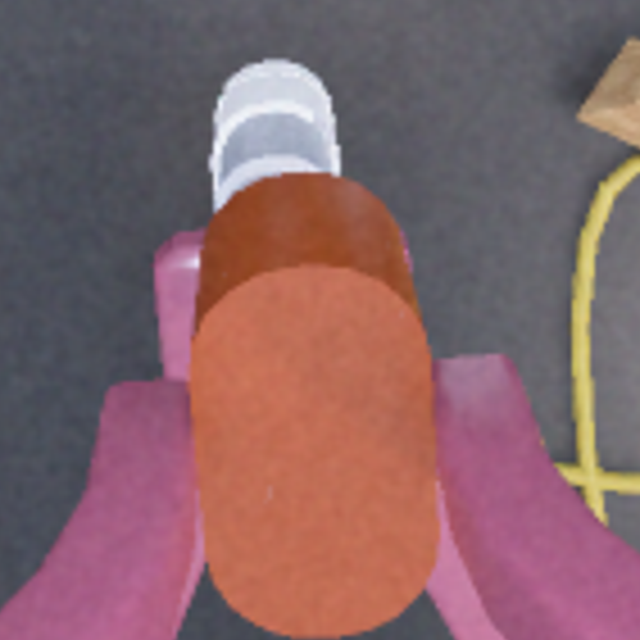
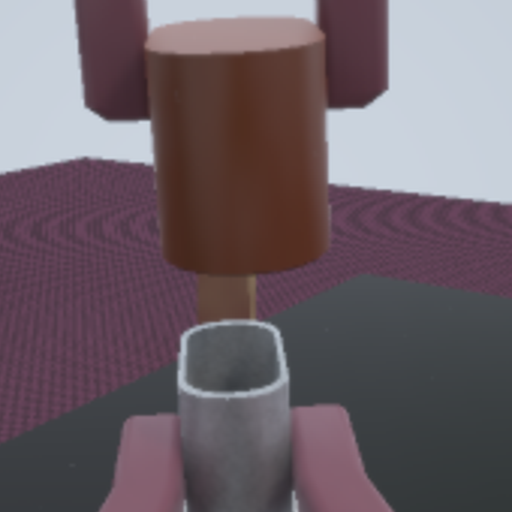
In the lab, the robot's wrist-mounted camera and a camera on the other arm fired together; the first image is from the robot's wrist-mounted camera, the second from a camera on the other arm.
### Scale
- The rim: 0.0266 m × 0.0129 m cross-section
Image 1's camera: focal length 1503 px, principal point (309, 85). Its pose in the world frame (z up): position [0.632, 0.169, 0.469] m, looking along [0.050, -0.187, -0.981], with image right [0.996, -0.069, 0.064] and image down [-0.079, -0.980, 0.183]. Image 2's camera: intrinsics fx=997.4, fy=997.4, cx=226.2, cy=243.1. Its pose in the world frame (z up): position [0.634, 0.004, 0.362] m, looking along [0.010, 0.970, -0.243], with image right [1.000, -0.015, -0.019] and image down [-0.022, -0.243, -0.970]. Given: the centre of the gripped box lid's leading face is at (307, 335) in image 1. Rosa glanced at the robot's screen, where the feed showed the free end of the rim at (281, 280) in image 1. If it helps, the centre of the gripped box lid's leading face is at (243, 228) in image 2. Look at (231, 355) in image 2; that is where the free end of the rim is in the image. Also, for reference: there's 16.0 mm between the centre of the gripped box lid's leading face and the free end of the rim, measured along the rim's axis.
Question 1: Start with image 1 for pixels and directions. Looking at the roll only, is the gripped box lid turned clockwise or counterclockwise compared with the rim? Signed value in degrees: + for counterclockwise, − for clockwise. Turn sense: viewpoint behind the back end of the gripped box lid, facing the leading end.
0
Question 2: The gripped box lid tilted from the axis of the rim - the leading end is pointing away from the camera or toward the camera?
toward
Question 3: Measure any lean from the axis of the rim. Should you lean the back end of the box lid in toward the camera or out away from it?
toward
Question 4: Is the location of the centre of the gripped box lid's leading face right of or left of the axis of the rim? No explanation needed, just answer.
right
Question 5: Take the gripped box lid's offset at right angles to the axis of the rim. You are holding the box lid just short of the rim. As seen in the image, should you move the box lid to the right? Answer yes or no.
No
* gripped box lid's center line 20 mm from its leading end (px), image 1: (315, 439)
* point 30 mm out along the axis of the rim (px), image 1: (285, 392)
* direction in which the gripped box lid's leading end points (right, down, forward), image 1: [-0.03, -0.26, 0.96]
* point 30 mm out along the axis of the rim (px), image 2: (217, 112)
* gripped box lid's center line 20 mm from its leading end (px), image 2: (234, 60)
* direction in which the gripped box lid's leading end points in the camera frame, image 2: [0.06, 0.95, 0.32]
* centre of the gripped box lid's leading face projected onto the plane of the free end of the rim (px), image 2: (249, 355)
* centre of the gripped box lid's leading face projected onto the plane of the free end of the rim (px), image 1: (303, 281)
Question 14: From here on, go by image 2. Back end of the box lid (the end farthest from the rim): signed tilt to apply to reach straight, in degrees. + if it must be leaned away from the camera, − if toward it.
4°
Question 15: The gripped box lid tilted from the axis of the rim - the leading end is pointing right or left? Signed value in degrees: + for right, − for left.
0
